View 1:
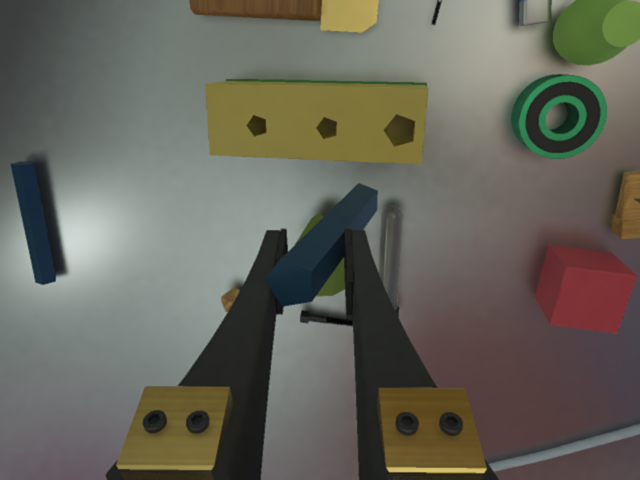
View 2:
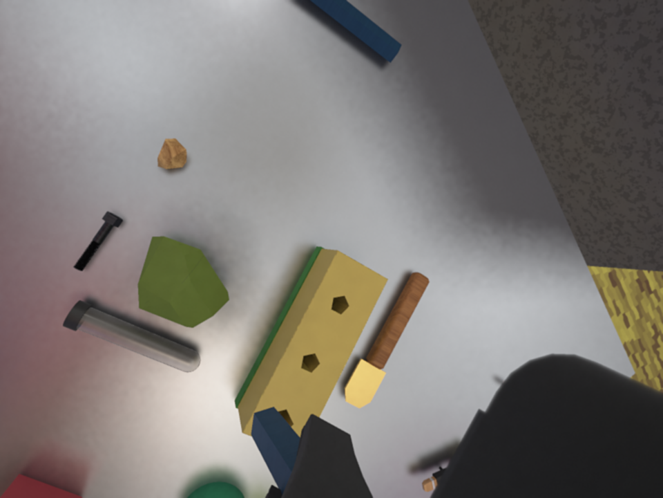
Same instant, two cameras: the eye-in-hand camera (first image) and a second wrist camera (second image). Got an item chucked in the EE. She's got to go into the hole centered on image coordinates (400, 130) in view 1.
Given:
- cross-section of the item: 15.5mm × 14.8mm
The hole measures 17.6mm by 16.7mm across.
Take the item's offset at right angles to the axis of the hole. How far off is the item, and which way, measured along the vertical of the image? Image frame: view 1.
25.3 mm toward the bottom
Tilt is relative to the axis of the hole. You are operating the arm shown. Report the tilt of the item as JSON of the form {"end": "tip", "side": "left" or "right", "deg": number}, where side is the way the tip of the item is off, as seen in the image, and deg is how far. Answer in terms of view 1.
{"end": "tip", "side": "right", "deg": 9}
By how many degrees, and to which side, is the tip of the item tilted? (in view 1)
9° to the right
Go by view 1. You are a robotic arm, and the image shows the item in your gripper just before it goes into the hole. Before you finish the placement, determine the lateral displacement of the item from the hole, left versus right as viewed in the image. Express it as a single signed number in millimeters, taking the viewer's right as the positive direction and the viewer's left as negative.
-15.5 mm
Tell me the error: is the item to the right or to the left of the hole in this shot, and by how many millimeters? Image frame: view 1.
To the left, 15.5 millimeters
